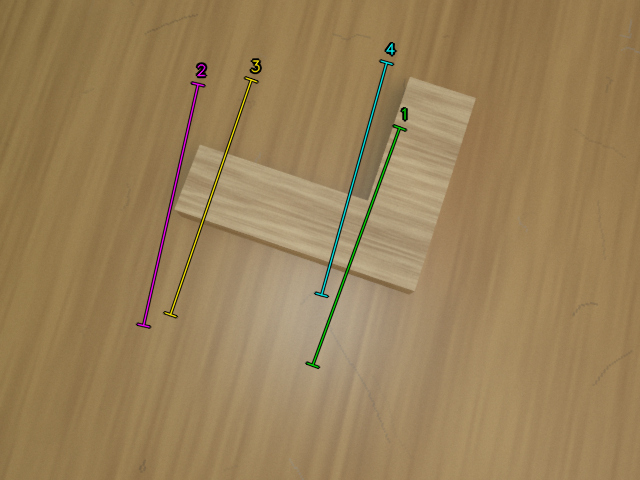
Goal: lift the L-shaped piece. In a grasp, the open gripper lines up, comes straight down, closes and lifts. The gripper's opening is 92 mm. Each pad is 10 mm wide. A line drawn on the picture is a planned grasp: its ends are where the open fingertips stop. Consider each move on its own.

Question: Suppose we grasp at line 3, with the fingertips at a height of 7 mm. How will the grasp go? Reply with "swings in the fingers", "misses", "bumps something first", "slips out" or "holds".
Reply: holds

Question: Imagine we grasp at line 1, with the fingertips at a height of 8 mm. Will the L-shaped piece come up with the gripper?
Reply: No

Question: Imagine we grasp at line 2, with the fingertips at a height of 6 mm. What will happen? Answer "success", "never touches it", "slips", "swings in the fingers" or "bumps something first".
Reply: slips
